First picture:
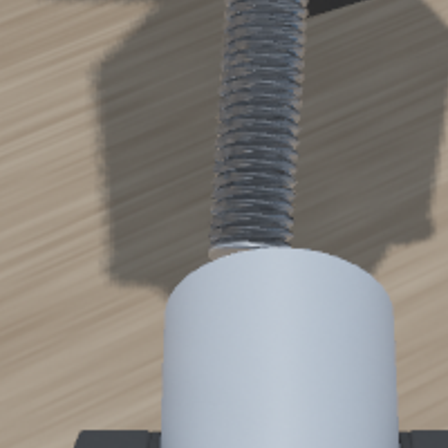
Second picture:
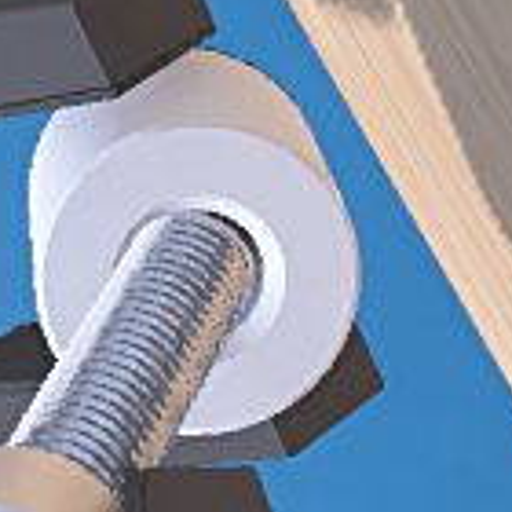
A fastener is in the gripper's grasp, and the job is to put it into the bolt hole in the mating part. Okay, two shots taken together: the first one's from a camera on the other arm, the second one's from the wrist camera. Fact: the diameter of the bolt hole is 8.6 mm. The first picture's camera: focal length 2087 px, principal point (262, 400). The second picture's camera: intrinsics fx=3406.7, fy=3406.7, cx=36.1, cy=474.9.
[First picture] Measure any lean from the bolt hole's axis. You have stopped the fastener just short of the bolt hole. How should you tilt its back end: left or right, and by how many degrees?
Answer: Left, 4°
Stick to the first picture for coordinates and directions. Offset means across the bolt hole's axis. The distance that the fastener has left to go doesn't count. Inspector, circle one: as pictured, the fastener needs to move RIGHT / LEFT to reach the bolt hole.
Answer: Right
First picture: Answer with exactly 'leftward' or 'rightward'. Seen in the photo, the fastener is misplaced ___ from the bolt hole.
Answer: leftward
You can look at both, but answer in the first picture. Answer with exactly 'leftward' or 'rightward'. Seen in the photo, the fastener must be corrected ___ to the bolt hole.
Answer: rightward
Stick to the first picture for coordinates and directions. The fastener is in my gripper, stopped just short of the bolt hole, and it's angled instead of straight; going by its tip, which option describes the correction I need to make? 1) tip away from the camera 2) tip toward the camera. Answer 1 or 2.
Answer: 2
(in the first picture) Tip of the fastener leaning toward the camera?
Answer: No
